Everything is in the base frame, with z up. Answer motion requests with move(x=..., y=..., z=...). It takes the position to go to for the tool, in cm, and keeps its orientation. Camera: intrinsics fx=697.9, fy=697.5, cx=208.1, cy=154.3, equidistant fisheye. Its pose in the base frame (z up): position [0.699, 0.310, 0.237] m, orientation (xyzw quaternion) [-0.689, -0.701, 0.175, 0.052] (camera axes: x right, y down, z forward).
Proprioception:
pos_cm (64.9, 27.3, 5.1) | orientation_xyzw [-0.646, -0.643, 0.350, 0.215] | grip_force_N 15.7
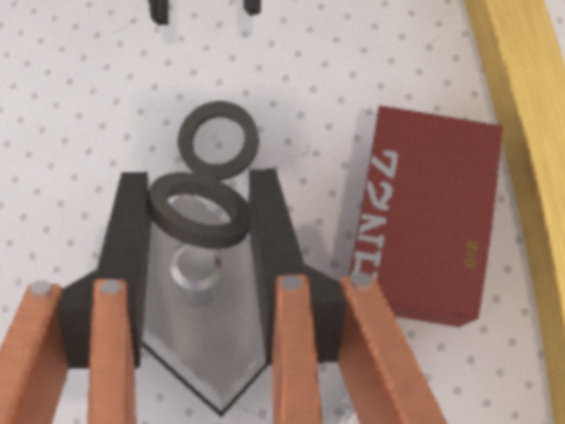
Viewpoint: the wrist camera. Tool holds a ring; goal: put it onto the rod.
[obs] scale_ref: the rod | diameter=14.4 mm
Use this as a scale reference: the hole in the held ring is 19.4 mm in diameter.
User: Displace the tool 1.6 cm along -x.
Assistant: move(x=63.3, y=27.3, z=5.1)

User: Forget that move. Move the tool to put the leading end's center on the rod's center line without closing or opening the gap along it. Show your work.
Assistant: Now at (64.9, 27.3, 5.1)
Move by (1.1, 0.1, 0.2)
x: 64.9 + 1.1 = 66.0
y: 27.3 + 0.1 = 27.4
z: 5.1 + 0.2 = 5.3
Answer: move(x=66.0, y=27.4, z=5.3)
